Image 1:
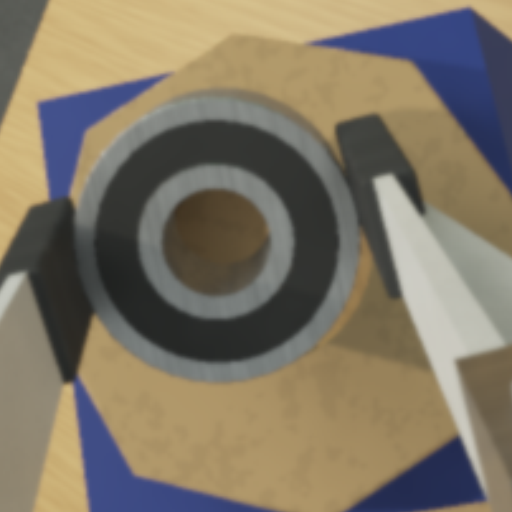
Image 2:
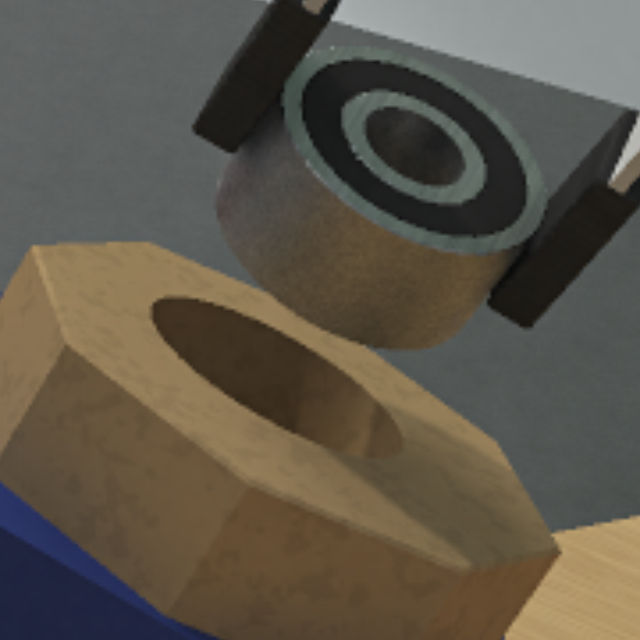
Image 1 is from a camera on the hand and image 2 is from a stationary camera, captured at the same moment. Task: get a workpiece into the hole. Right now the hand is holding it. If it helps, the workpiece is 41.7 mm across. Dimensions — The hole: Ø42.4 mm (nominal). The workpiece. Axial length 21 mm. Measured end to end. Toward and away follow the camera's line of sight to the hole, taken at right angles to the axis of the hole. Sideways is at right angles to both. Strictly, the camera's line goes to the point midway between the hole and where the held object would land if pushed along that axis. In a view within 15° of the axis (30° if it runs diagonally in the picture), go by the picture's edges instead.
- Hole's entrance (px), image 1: (254, 246)
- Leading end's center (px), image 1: (223, 215)
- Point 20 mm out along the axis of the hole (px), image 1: (238, 229)
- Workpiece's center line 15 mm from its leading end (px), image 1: (218, 234)
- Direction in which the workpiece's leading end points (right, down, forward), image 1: [0.06, -0.08, 1.00]
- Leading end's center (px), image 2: (344, 244)
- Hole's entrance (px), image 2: (276, 375)
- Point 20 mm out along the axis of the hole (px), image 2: (347, 264)
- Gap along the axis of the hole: 21.8 mm
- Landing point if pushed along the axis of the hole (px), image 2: (268, 365)
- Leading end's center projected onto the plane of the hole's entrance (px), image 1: (242, 235)
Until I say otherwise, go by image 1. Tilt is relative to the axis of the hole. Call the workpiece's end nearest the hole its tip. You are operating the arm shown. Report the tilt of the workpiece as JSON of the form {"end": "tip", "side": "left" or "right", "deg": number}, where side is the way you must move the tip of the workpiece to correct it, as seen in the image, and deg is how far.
{"end": "tip", "side": "right", "deg": 6}
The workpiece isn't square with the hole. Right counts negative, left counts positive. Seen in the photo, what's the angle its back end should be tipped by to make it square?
6°
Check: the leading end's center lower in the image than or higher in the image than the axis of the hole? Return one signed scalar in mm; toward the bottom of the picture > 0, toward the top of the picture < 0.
-2.0
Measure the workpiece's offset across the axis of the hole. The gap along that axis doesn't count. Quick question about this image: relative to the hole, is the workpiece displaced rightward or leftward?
It's displaced leftward.
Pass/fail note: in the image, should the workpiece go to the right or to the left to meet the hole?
To the right
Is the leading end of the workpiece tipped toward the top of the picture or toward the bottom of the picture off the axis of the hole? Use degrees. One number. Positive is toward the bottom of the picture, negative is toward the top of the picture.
-20
